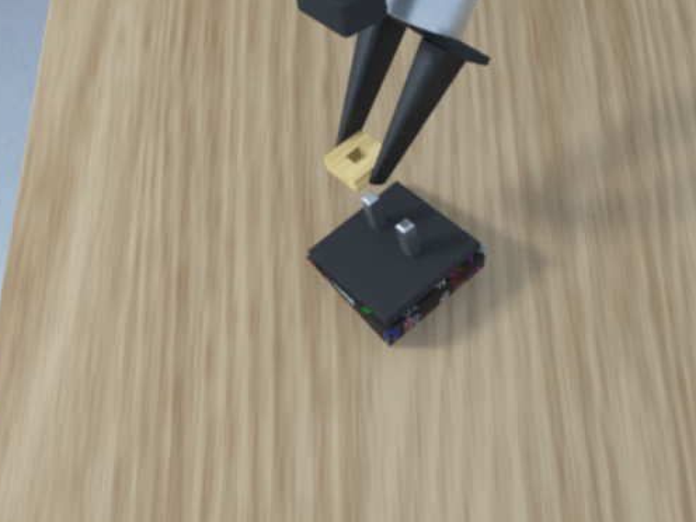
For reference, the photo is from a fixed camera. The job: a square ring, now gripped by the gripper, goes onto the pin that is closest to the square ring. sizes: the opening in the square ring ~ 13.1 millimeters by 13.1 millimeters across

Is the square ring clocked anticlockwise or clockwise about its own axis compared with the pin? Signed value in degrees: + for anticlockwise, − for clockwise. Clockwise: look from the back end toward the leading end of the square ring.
0.0
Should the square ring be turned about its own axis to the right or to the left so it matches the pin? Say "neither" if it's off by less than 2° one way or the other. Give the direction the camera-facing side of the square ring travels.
neither
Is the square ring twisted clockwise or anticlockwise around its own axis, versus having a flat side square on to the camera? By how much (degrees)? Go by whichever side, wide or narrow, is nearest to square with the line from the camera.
anticlockwise, 27.3°
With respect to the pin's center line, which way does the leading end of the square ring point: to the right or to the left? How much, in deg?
left, 0.2°
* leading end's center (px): (360, 166)
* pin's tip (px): (369, 196)
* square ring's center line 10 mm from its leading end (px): (358, 157)
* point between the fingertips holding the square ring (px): (358, 170)
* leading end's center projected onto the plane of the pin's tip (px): (370, 197)
